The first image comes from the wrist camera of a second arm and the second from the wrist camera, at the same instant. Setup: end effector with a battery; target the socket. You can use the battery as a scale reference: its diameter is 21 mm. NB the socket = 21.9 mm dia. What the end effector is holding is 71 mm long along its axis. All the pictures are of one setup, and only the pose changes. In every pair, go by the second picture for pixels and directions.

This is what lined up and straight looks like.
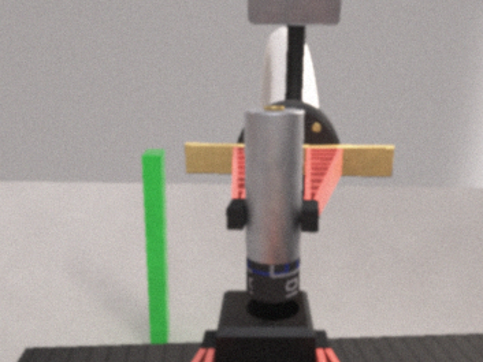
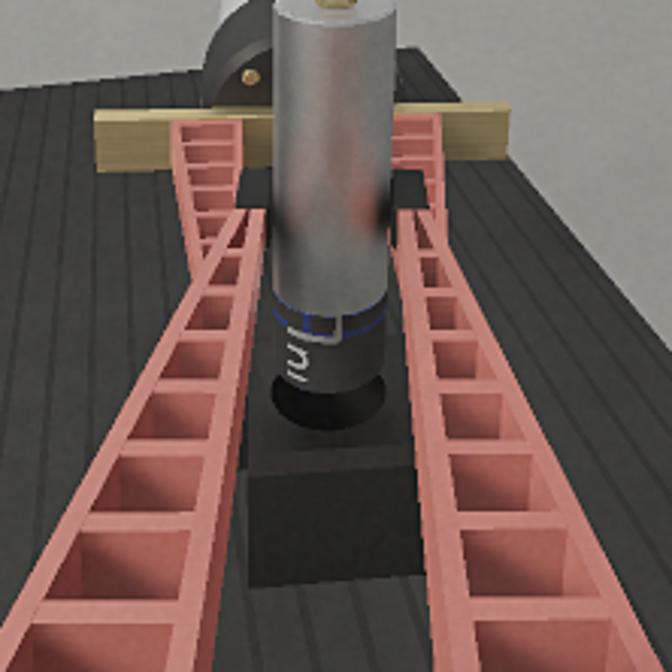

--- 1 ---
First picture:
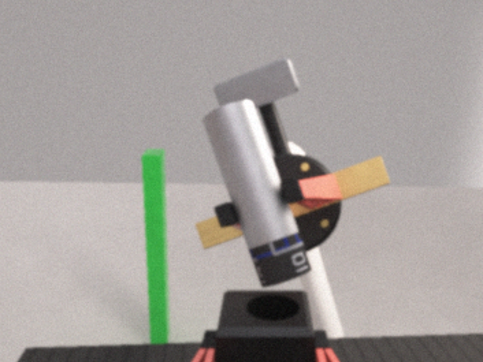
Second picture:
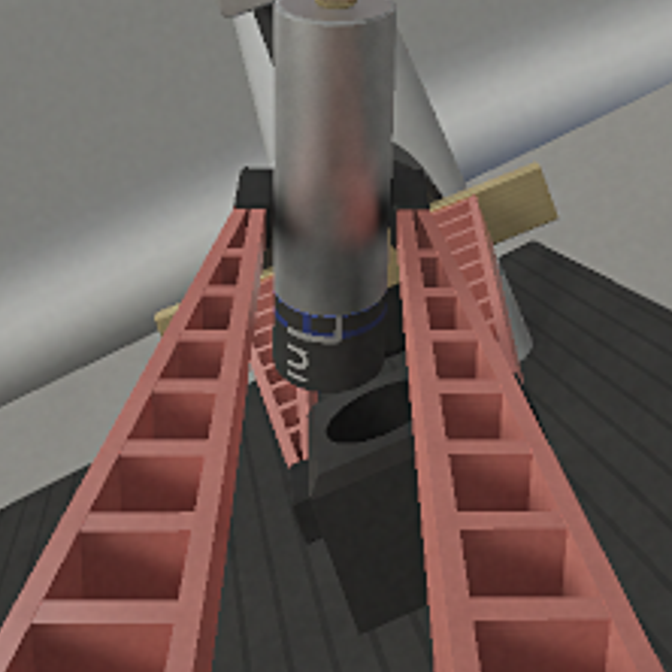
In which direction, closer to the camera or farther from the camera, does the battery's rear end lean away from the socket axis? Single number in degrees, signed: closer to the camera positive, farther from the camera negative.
20.4
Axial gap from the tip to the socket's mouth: 12.7 mm

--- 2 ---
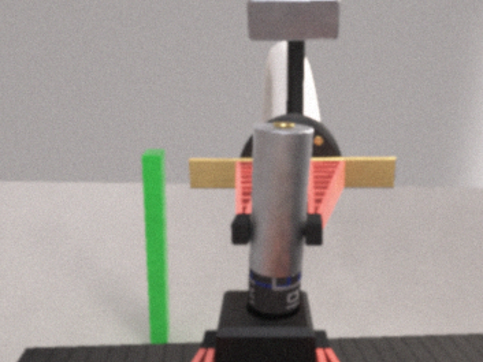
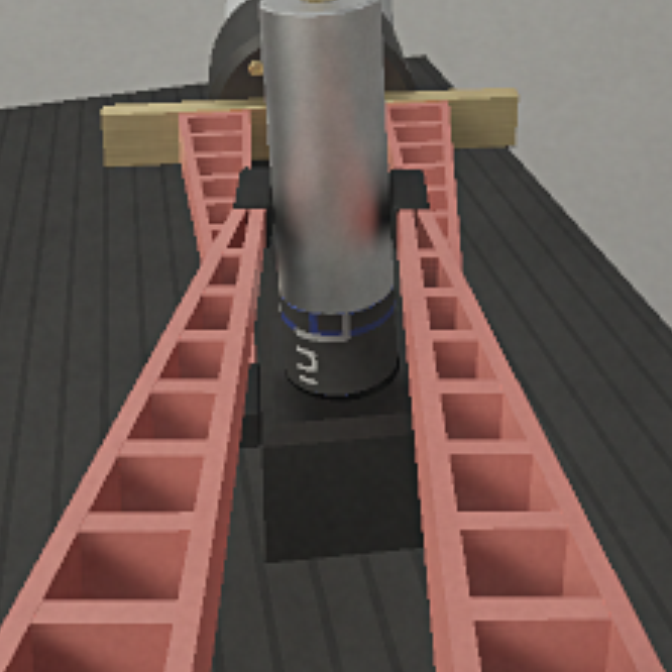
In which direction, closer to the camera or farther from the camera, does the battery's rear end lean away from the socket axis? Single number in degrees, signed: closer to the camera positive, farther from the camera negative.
-2.3
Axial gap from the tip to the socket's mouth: 1.7 mm
